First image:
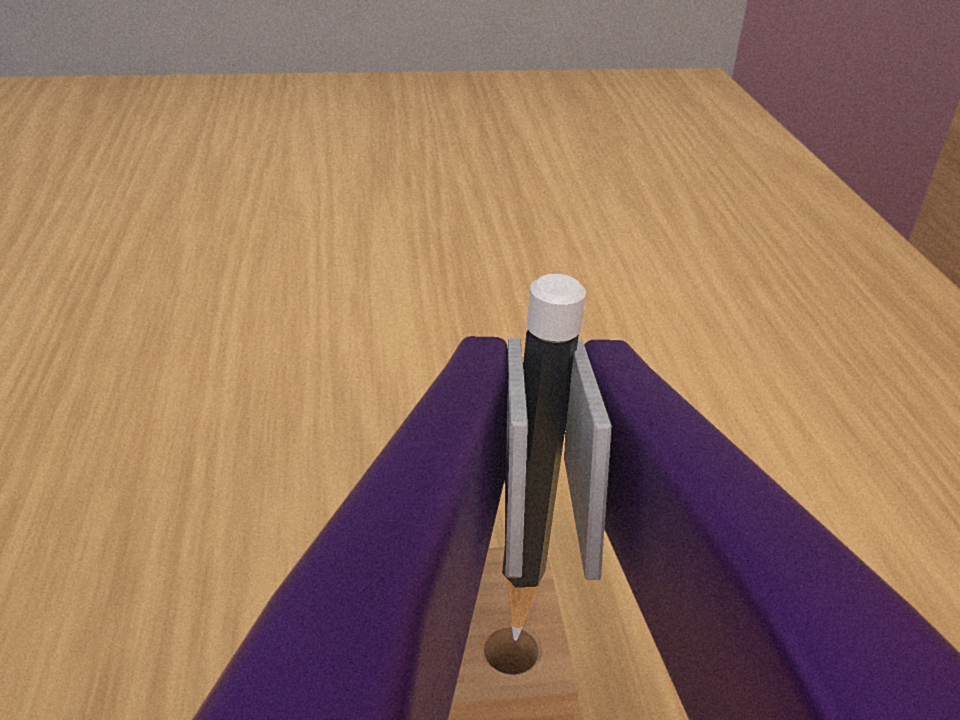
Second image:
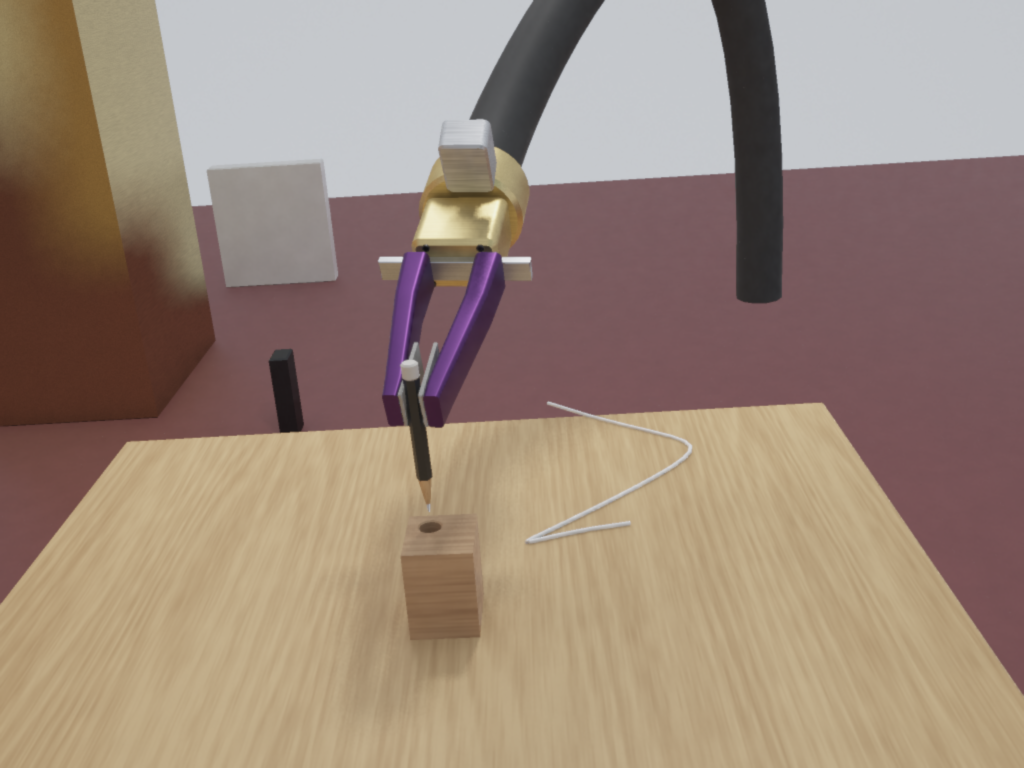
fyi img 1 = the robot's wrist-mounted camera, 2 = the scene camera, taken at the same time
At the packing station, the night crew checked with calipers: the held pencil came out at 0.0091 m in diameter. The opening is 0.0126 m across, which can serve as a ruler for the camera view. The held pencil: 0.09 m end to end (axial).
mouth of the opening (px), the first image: (511, 648)
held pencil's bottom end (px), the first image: (515, 638)
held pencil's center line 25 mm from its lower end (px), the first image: (525, 561)
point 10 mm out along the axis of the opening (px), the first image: (513, 620)
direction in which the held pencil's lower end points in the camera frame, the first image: [-0.05, 0.82, 0.57]
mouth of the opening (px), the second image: (430, 526)
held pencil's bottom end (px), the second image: (429, 511)
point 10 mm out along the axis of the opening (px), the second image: (428, 510)
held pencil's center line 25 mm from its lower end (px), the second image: (423, 472)
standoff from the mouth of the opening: 8 mm
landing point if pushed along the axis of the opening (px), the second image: (430, 523)
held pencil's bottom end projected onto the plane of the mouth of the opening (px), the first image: (513, 659)
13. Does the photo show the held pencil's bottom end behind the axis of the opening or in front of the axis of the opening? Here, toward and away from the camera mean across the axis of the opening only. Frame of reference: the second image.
behind
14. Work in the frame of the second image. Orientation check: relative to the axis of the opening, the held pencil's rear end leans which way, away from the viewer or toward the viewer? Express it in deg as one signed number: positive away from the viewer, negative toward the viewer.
-0.9
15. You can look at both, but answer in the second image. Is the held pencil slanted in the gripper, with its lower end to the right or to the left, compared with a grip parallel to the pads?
right
